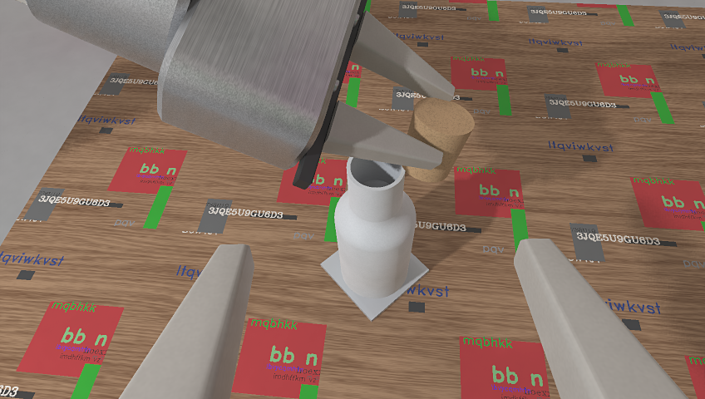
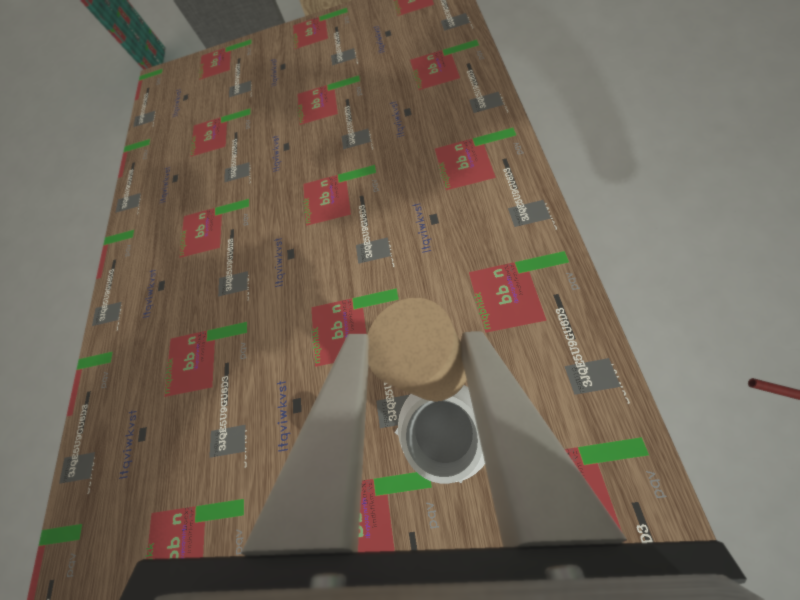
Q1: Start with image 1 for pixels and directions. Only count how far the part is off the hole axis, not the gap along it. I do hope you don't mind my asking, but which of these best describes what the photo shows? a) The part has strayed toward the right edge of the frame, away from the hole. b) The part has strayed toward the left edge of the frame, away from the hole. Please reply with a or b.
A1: a
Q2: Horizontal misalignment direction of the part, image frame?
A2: right
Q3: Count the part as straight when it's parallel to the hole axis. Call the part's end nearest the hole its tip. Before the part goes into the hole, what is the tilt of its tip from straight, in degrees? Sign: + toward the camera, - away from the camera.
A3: +12°
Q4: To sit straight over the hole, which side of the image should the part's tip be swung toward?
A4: Right
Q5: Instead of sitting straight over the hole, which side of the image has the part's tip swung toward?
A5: Left
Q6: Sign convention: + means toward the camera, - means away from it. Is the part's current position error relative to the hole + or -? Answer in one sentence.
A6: The error is +.
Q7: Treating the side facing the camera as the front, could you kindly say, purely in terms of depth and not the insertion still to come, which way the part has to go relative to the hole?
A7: Toward the back
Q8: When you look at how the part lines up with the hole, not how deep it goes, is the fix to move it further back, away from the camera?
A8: Yes
